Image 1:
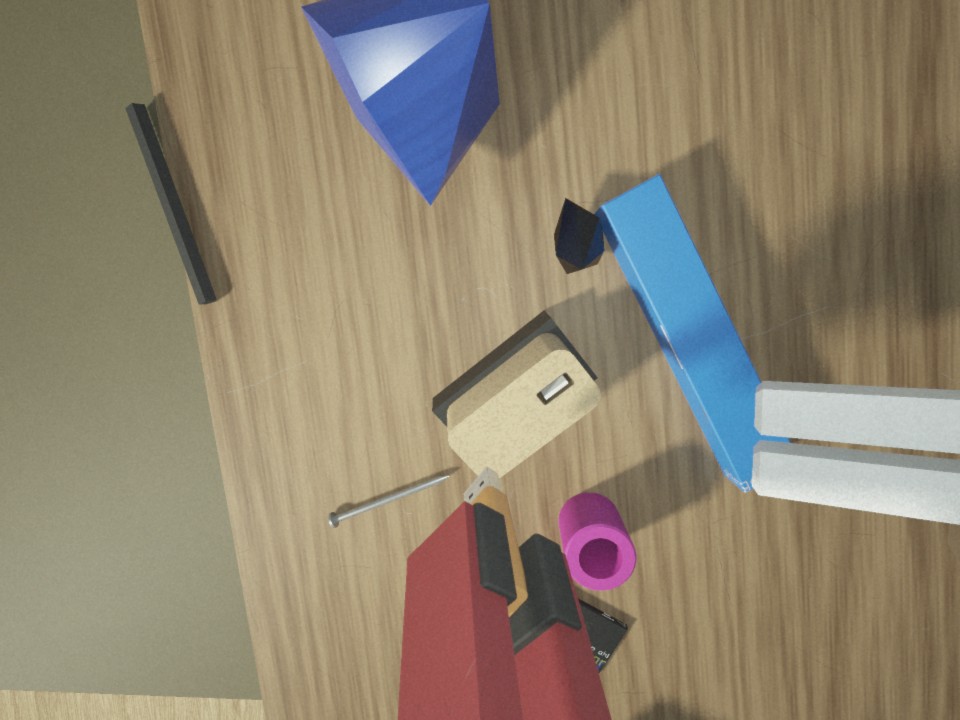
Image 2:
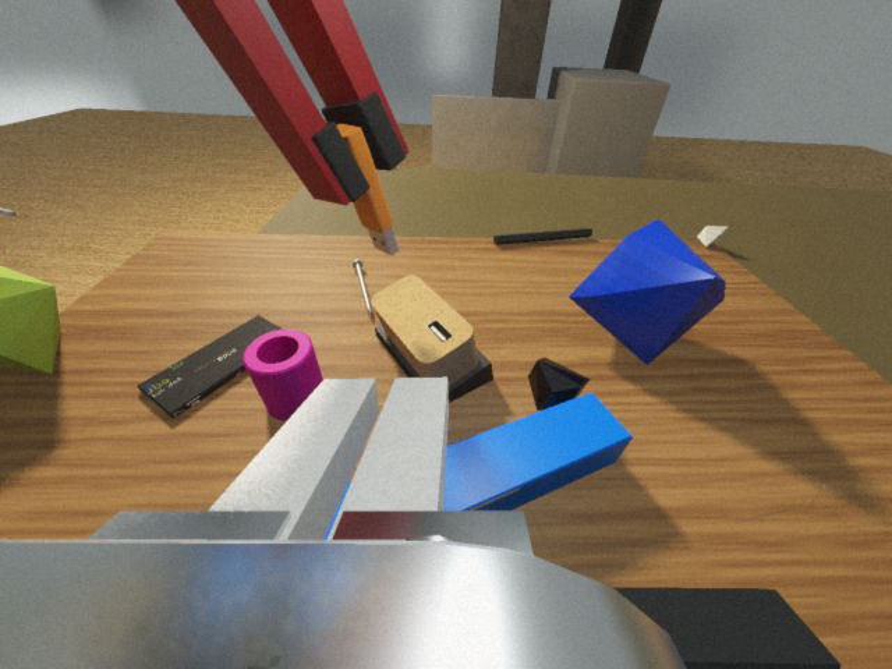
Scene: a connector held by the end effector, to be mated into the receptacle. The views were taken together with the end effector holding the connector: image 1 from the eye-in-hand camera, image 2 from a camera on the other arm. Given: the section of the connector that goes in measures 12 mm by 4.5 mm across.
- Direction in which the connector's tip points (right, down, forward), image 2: [0.18, 0.64, 0.75]

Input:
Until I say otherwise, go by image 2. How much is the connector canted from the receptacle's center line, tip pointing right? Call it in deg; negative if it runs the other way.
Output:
0

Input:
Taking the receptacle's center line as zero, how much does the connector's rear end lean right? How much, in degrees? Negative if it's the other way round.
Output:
0
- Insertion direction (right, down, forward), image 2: [0.18, 0.64, 0.75]
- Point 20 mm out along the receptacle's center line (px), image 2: (429, 297)

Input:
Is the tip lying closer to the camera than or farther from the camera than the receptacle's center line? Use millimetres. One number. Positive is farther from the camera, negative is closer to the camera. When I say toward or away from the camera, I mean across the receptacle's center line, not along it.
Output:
33.5

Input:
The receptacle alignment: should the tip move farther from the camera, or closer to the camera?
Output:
Closer
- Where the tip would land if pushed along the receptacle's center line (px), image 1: (475, 446)
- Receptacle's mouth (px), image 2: (439, 330)
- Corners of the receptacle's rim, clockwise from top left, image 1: (536, 394), (565, 372), (574, 383), (545, 405)
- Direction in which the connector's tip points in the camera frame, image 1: [-0.08, -0.32, 0.95]

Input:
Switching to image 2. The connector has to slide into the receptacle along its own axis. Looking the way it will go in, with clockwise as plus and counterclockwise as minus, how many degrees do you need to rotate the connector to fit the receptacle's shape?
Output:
+13°

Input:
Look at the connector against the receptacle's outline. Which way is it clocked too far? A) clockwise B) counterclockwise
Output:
B
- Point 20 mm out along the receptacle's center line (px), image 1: (569, 413)

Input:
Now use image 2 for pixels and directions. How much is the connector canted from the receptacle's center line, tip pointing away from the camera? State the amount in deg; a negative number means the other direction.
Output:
0
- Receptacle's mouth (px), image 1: (555, 388)
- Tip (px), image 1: (480, 483)
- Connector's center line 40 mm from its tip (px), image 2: (352, 155)
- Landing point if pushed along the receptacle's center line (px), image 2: (401, 289)
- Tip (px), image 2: (386, 249)

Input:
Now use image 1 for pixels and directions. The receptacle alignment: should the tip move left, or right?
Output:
Right

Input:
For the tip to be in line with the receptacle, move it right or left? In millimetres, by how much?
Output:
Right, 33.1 mm
